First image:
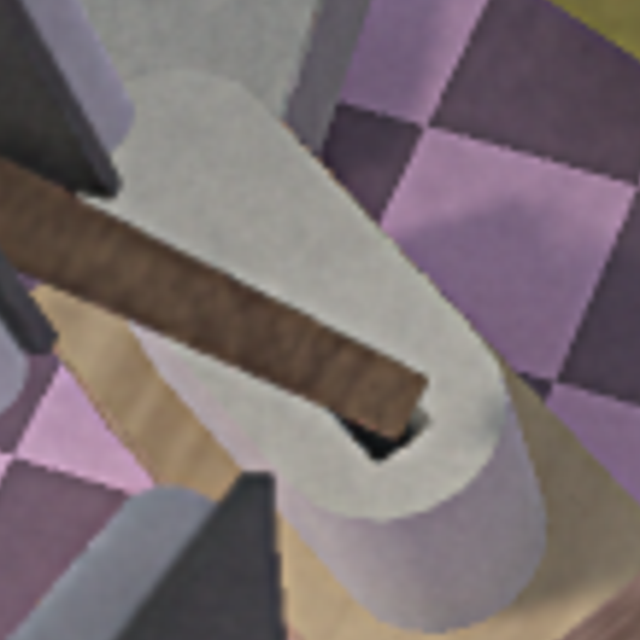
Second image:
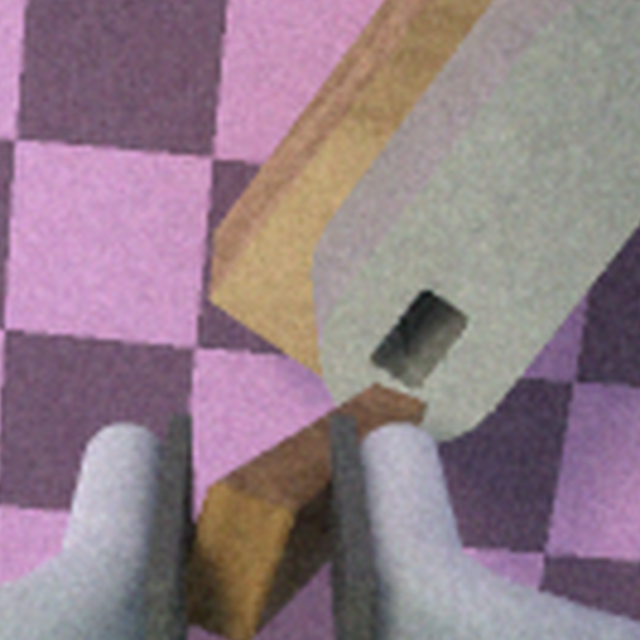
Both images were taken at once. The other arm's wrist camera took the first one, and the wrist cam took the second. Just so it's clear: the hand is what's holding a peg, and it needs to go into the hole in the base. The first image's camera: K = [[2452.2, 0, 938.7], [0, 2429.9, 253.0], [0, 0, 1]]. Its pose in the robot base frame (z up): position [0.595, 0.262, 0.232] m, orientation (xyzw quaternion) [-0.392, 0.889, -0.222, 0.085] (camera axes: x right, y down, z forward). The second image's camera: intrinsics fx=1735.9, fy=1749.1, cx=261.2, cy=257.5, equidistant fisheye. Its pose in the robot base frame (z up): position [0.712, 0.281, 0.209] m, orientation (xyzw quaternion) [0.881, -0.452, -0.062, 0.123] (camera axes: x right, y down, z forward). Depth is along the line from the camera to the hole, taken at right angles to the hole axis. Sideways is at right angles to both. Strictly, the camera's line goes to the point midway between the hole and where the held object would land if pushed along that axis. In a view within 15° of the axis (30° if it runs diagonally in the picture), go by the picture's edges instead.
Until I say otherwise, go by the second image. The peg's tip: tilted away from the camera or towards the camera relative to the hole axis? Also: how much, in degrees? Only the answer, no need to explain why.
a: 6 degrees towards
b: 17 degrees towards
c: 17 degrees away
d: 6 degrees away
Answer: c

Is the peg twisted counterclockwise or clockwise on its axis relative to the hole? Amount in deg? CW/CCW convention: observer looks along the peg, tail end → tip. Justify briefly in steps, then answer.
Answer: Across its tip, its midline runs from (358, 426) to (413, 447)
Matched to the hole, that would run from (362, 418) to (409, 455)
So it's rolled about 18° counterclockwise
=> 18 degrees counterclockwise

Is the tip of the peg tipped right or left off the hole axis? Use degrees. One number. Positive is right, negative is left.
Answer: 10

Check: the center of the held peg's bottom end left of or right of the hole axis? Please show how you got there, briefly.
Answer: Tip at (385, 436), hole at (420, 341)
Gap along the axis ≈ 14.0 mm
Pushed straight in, it lands at (375, 380)
Its miss has a component of 53.2 px left
Scale that way ≈ 10.73 px/mm
Offset = 53.2 / 10.73 = 5.0 mm
=> left

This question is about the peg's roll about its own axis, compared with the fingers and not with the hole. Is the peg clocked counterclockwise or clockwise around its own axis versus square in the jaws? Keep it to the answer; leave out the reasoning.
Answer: clockwise

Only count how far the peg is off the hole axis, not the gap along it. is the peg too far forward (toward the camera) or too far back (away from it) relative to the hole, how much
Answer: too far back, 2.8 mm

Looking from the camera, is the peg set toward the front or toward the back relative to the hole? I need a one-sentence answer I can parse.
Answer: It is set toward the back.

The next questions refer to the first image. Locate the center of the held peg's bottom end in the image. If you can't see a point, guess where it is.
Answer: (372, 387)

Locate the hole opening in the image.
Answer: (372, 404)

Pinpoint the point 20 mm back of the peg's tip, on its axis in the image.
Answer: (226, 318)

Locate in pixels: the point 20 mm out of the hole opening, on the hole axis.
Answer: (321, 290)

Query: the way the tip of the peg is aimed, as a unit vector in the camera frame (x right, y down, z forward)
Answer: [0.25, 0.28, 0.93]

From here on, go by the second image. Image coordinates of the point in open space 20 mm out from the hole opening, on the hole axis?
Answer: (442, 419)

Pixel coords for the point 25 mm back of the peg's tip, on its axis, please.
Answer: (329, 482)

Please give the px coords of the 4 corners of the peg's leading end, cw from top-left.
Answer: (373, 381), (429, 402), (397, 491), (342, 470)

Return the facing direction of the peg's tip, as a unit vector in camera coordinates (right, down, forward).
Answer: [0.23, -0.03, 0.97]

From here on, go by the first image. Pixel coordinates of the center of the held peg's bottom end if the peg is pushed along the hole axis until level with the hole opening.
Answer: (405, 462)
